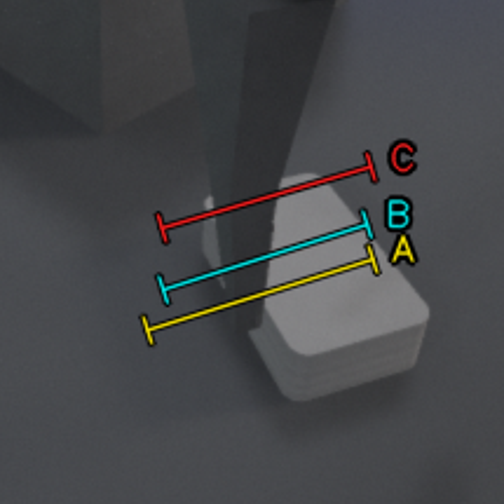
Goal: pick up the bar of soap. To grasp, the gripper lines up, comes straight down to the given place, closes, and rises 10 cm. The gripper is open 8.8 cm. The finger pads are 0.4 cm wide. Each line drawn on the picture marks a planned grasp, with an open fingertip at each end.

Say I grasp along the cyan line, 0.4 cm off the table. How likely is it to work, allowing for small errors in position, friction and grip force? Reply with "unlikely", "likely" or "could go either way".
likely
